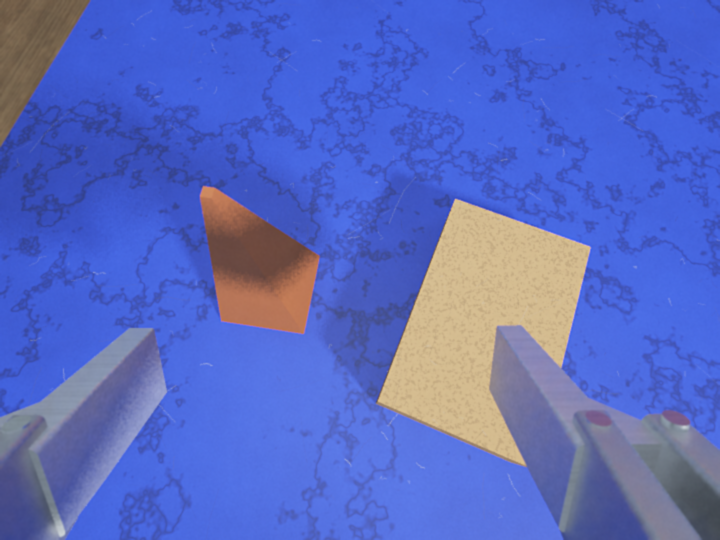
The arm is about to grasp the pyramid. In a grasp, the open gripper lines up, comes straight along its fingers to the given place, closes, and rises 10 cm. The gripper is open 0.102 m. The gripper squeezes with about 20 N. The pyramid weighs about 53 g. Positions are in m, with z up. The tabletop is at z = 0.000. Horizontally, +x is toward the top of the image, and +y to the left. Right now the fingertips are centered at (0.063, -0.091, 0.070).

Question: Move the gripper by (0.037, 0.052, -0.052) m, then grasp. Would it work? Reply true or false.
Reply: true
